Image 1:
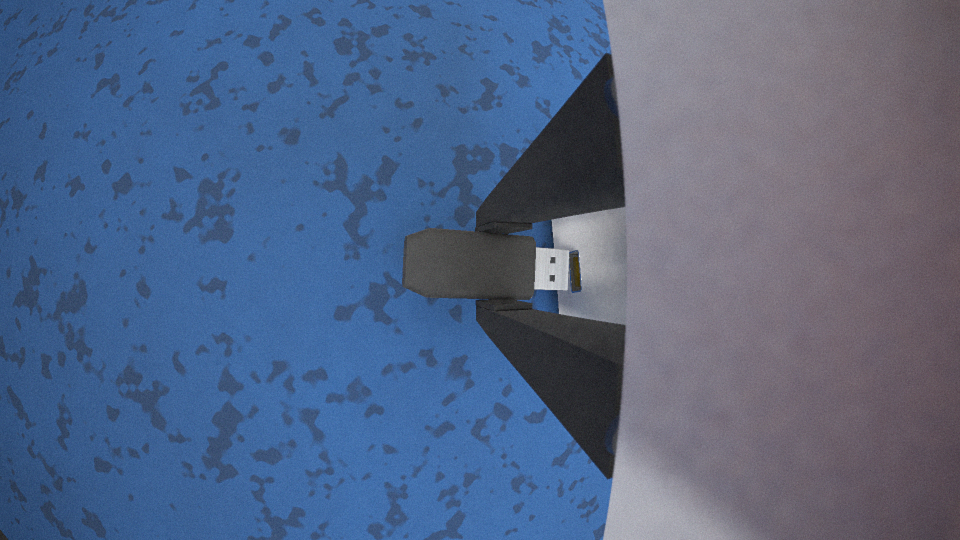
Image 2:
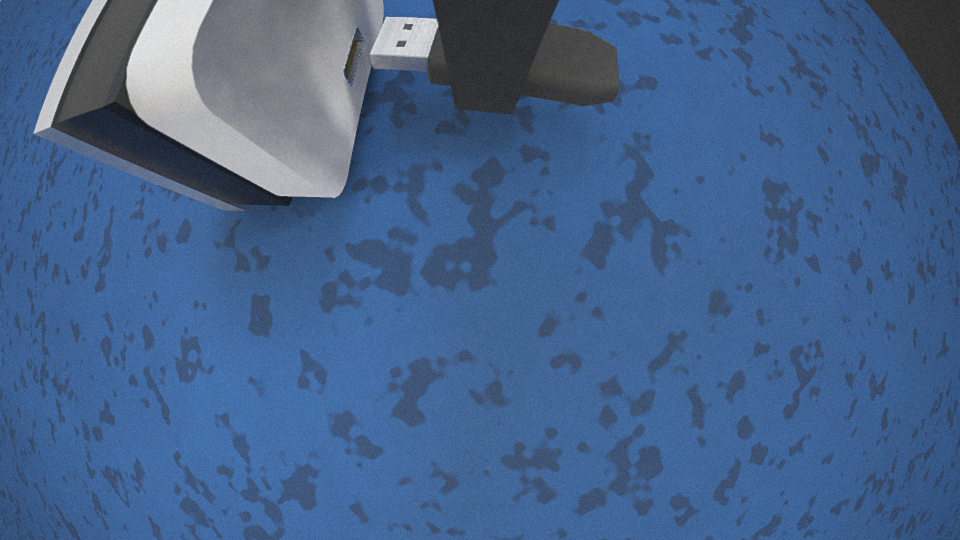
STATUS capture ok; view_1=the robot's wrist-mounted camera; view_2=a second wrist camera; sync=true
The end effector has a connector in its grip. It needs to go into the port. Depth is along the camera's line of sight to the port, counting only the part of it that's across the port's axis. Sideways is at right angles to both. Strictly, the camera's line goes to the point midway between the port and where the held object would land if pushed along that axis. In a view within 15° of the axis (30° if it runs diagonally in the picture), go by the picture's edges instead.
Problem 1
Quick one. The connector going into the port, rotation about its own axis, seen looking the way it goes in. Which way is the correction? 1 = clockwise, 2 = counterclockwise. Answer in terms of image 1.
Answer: 2

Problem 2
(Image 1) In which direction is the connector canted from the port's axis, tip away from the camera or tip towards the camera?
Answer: Towards

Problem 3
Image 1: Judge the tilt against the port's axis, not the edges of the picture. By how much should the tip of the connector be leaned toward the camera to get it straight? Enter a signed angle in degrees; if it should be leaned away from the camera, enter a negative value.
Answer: -3°

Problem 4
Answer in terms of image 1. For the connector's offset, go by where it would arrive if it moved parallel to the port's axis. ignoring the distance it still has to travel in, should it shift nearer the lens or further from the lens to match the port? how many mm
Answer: further from the lens, 4 mm

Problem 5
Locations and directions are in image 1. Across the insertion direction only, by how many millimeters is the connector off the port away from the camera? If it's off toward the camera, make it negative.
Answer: -4 mm

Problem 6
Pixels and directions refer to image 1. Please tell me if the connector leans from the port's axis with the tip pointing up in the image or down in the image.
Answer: Down

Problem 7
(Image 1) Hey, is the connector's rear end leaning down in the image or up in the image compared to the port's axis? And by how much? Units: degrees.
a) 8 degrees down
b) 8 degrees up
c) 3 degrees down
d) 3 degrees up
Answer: d
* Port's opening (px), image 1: [575, 271]
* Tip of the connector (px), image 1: [565, 270]
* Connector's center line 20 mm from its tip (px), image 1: [504, 266]
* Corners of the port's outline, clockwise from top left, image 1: [568, 253], [577, 250], [581, 290], [572, 291]
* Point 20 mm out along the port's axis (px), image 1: [520, 271]
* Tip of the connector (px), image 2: [379, 41]
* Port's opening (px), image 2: [353, 55]
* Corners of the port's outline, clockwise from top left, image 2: [357, 27], [363, 40], [351, 84], [343, 72]
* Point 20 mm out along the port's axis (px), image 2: [443, 54]
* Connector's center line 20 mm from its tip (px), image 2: [476, 48]
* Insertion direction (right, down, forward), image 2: [-1.00, -0.09, 0.03]
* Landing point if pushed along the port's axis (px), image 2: [347, 43]
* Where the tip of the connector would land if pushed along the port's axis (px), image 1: [583, 270]

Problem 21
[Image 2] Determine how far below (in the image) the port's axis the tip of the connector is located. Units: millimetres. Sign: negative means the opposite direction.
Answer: -3
